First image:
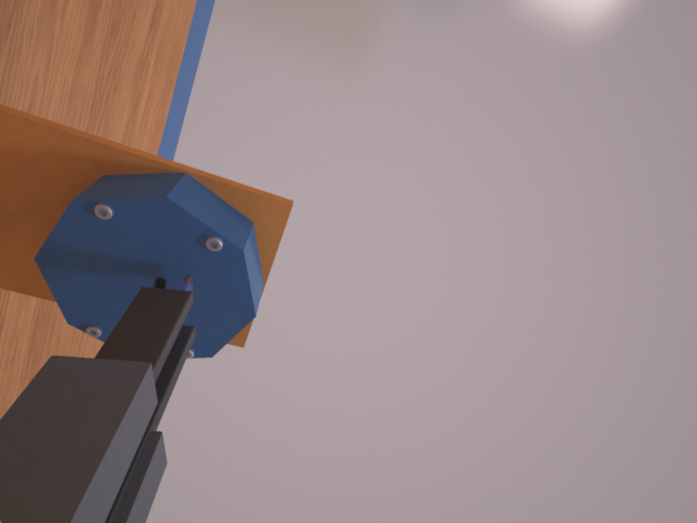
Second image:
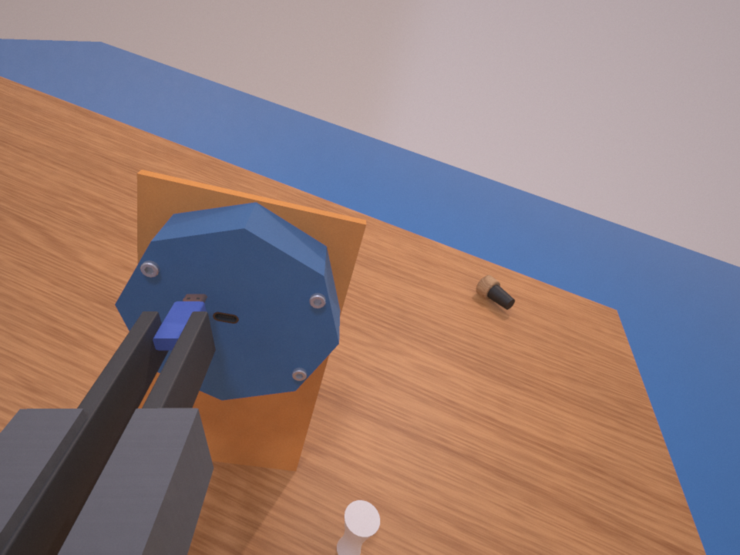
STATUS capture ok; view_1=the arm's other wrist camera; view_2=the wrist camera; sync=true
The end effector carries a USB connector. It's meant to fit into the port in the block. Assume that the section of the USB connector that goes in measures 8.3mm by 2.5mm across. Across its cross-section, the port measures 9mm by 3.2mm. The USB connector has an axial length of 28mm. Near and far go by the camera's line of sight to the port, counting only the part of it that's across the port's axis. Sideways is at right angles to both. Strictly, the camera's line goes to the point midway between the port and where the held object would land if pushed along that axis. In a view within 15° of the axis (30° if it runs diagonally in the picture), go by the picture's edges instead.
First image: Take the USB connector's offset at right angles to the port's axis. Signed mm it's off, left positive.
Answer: -9.9 mm
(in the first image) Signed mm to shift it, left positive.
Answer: 9.9 mm
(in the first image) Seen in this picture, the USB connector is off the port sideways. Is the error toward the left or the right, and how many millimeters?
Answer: Toward the right, 9.9 mm
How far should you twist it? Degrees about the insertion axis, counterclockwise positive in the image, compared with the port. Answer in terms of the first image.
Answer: -13.4
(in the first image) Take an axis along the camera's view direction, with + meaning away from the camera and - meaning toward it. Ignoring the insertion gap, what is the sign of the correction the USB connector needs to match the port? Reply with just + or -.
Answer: +
